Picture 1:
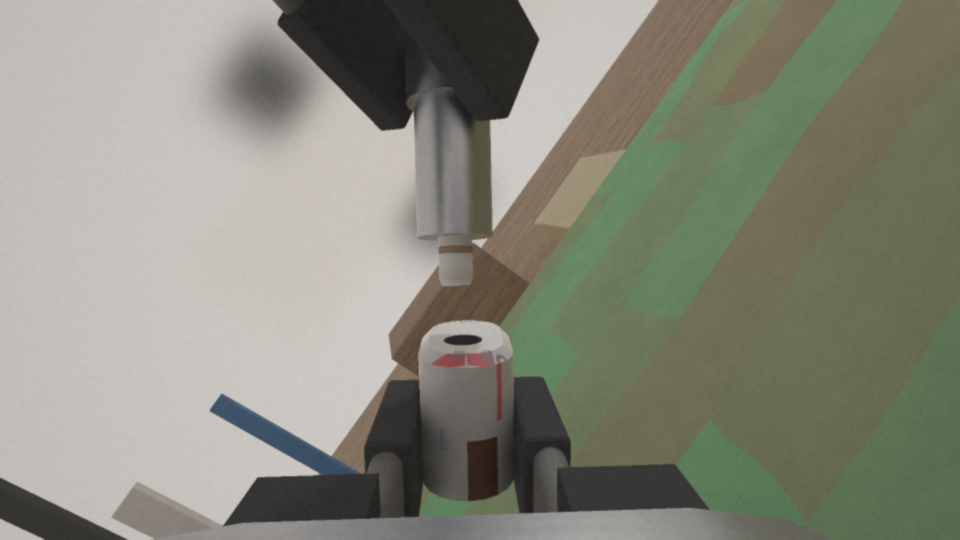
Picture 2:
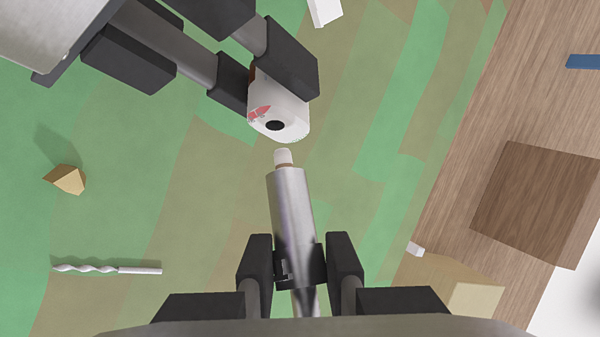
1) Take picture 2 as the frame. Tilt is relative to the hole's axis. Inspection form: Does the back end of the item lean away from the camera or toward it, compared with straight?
The back end leans 9° away from the camera.

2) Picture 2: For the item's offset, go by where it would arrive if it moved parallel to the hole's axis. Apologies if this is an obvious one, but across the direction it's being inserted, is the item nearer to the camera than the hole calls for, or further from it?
further

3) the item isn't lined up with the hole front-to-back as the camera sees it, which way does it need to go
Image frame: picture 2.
forward, toward the camera

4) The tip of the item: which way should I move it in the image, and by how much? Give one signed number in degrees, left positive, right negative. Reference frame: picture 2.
-8°

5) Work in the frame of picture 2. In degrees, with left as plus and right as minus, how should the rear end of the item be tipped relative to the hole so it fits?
+8°

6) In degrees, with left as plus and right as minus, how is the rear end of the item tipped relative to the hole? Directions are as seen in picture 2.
-8°

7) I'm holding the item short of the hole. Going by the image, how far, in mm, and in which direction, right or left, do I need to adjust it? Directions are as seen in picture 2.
2.5 mm, left
